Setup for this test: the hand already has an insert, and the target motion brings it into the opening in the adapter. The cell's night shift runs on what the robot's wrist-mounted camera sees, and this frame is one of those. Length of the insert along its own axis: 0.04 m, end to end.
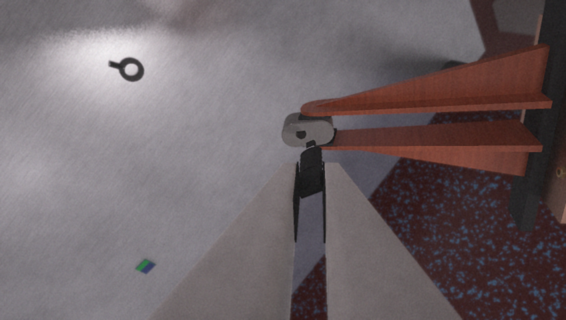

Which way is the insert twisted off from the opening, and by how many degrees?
Counterclockwise, 18.6°
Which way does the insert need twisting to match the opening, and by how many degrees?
Clockwise, 18.6°
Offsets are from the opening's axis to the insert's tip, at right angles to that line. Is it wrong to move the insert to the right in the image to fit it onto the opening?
Yes
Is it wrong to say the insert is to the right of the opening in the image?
No
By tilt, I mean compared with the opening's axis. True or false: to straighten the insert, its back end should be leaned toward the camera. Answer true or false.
true
